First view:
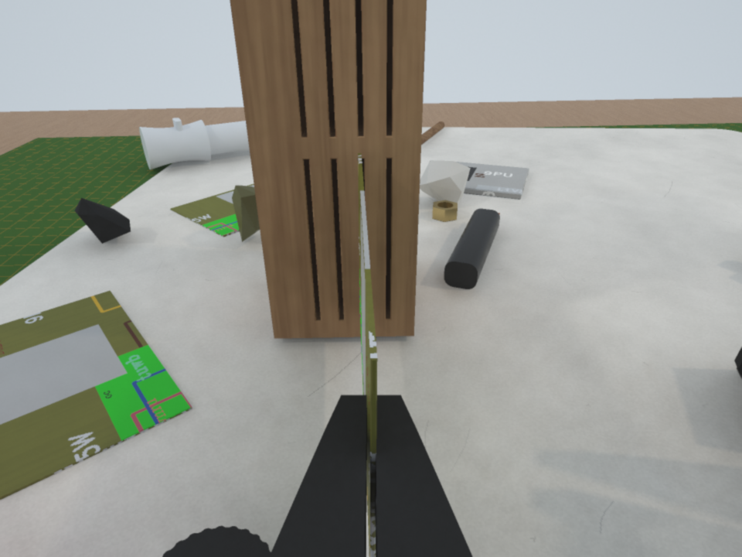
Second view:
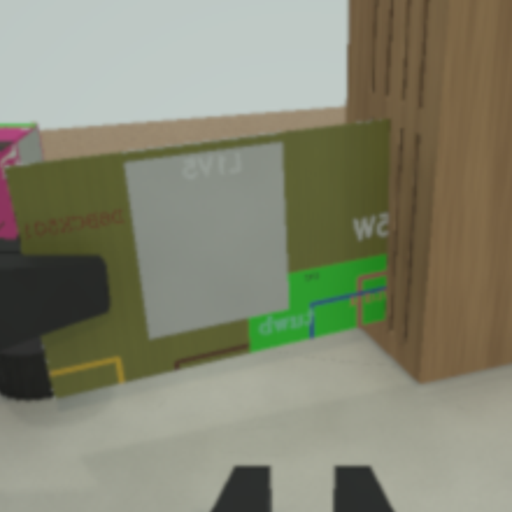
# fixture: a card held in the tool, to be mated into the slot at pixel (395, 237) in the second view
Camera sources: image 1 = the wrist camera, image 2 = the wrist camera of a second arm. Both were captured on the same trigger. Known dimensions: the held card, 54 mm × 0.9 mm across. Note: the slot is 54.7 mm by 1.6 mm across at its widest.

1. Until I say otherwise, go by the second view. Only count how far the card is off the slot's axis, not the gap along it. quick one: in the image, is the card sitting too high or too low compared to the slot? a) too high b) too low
a

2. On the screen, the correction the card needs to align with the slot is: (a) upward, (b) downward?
(b) downward

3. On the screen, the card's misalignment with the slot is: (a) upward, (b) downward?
(a) upward

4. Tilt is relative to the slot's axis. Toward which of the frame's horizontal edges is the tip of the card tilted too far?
Toward the top edge

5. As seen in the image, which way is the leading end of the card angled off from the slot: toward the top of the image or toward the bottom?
top
